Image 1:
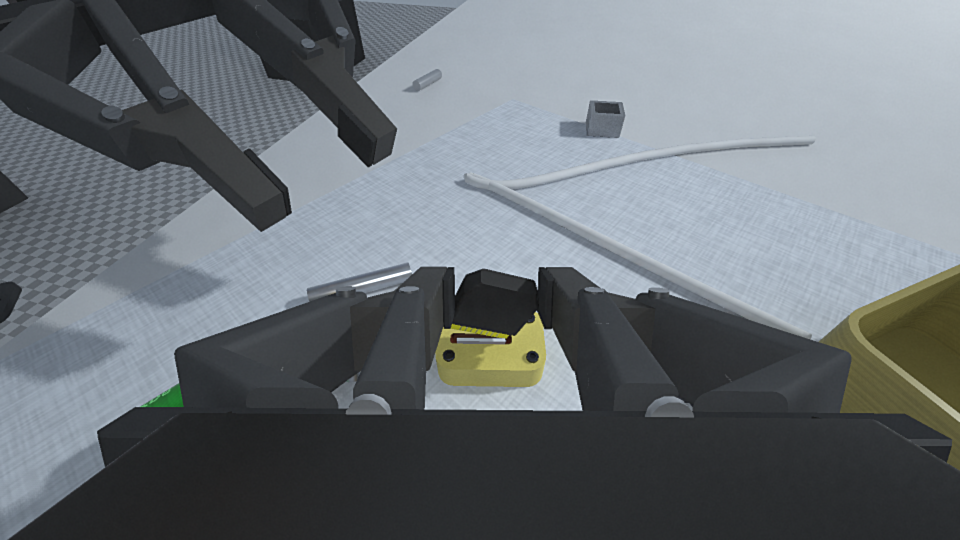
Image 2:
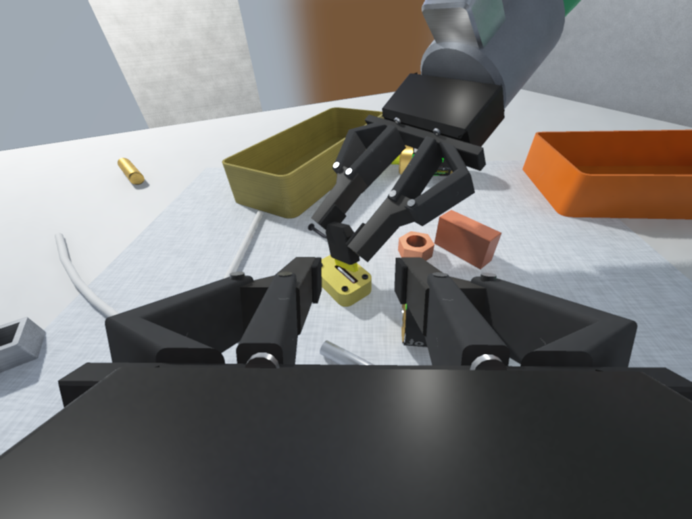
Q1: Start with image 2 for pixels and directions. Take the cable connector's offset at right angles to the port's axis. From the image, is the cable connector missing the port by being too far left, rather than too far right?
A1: No
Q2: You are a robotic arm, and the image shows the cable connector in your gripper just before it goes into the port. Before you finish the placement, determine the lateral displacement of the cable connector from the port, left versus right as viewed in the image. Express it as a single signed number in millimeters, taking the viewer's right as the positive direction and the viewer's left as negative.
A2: +0.8 mm
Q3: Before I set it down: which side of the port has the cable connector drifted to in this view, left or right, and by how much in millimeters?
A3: Right, 0.8 millimeters
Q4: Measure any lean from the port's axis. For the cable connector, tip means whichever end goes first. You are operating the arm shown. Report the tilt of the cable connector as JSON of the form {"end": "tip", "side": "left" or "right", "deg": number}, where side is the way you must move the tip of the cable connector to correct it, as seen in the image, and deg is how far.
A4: {"end": "tip", "side": "left", "deg": 7}
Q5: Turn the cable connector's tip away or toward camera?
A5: away
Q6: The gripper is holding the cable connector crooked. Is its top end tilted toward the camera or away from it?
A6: away
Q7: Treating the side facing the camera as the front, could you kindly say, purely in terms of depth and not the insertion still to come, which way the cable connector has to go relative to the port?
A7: Toward the back
